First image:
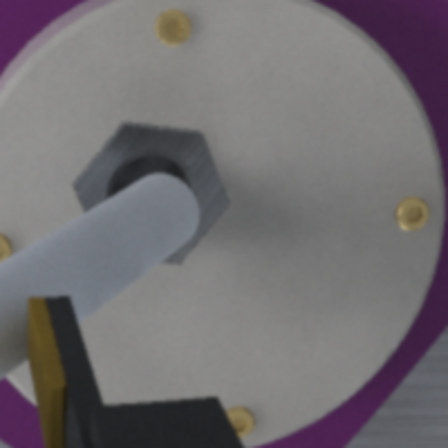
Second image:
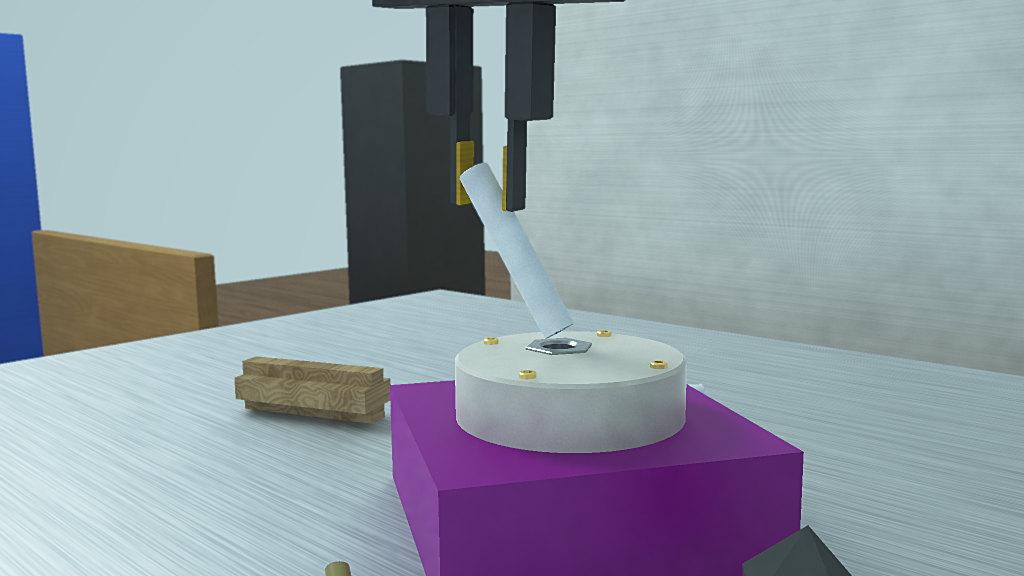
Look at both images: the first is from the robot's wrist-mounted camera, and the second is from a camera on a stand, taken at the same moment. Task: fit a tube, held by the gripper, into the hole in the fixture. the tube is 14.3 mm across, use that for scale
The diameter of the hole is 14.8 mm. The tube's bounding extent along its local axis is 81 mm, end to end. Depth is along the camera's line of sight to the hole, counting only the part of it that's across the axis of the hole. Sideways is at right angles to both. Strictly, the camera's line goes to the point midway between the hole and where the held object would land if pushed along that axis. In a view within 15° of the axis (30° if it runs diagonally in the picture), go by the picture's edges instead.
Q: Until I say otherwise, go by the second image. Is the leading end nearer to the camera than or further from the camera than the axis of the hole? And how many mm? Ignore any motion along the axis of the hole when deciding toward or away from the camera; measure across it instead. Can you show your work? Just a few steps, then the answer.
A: The second image: leading end at [559, 331], hole at [559, 344]
The first image: leading end at [163, 211], hole at [152, 195]
Let g be the gap along the axis, d the offset away from the second image's camera, and s the offset to the right in the second image
s ≈ 0.2 mm
In the second image it looks 5.8 mm out along the axis: 0.98 g + 0.22 d = 5.8
In the first image it looks 3.5 mm out along the axis: 0.27 g - 0.95 d - 0.15 s = 3.5
Solving: g = 6.3 mm, d = -1.9 mm
Final answer: 1.9 mm nearer
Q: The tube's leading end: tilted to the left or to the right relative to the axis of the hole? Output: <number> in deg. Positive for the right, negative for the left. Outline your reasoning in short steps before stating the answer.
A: Leading end at [559, 331]
50 mm back along its center line: [505, 230]
If it were straight, that would be at [559, 215]
The difference has a component of 54.7 px to the left
At about 2.32 px/mm, that's 54.7 / 2.32 = 23.6 mm
Its rear end leans asin(23.6 / 50) = 28° that way, so its leading end points to the right
Final answer: +28
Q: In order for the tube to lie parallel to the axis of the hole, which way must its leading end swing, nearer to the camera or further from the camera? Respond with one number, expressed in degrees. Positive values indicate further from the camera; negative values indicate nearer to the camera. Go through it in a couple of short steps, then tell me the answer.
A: If it were straight, the tube would be seen about 78° from end-on
It's seen about 93° from end-on
Its rear end leans 93 - 78 = 15° further from the camera, so its leading end points nearer to the camera
Final answer: +15
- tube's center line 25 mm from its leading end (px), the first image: [98, 254]
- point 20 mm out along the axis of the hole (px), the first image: [165, 223]
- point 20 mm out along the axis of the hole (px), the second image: [559, 299]
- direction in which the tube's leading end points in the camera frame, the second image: [0.47, 0.88, -0.13]
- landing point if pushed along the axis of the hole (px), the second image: [559, 345]
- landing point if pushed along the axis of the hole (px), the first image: [159, 202]
